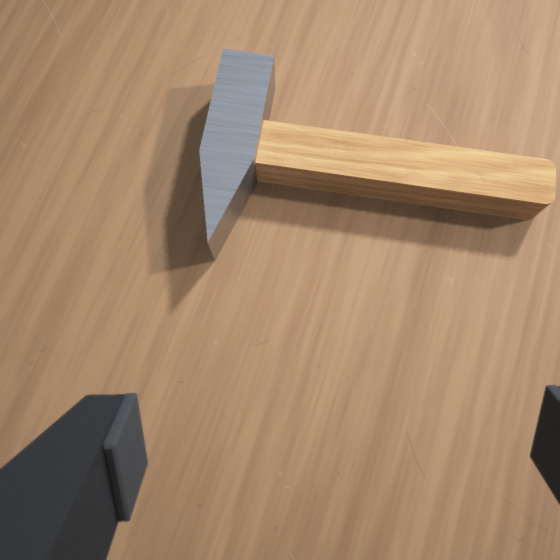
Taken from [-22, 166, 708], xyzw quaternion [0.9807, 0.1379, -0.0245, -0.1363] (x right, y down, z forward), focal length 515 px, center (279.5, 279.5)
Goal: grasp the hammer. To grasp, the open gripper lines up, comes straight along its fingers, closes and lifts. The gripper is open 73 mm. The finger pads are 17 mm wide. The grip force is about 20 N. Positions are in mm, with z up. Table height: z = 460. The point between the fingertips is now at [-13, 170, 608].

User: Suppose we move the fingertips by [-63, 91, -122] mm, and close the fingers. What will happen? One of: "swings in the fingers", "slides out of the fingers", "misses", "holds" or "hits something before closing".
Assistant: swings in the fingers

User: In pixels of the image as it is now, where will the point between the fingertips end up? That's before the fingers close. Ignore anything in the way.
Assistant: [230, 193]

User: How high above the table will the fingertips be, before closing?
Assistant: 27 mm
